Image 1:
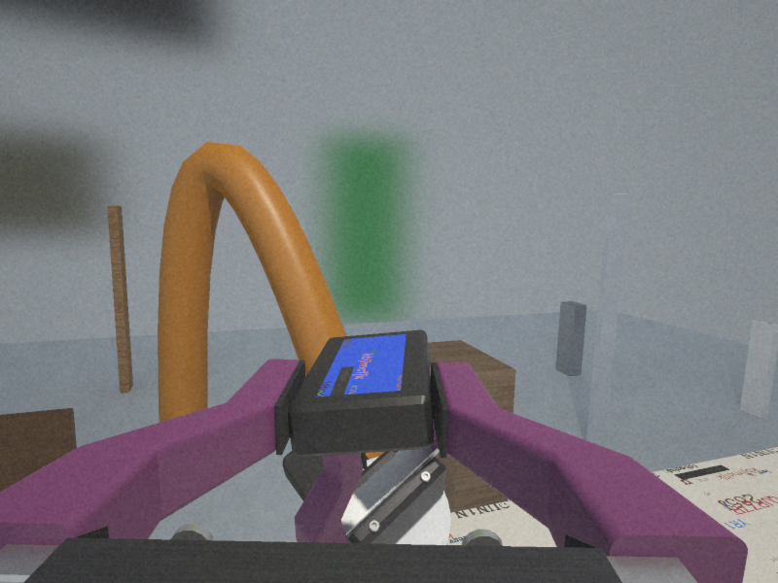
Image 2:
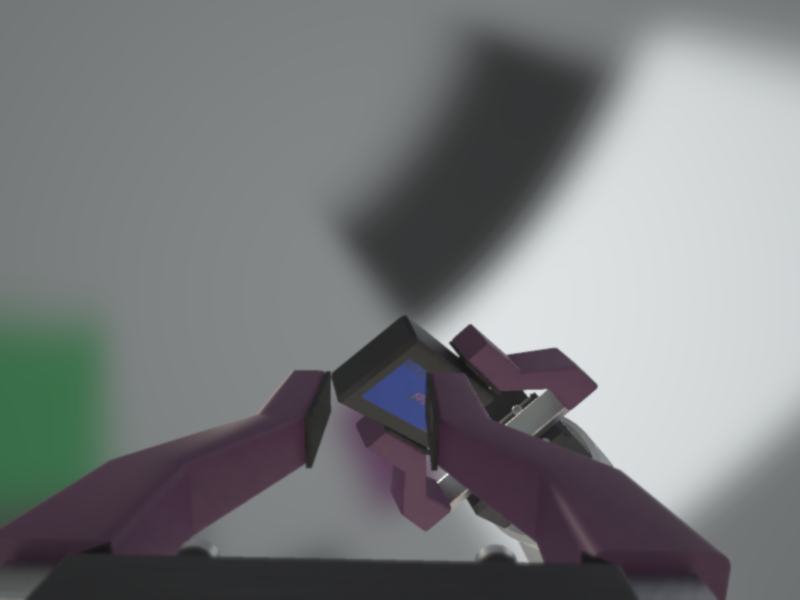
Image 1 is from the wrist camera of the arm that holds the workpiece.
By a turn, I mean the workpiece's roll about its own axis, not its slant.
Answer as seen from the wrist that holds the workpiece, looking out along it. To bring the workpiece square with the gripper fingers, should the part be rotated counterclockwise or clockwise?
clockwise
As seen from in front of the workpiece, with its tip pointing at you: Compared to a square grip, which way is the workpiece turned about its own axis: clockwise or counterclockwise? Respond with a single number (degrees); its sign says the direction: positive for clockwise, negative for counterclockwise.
7
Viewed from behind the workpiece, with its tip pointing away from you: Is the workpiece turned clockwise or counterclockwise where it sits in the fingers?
counterclockwise
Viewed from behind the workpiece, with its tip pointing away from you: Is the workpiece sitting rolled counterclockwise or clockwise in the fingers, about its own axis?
counterclockwise
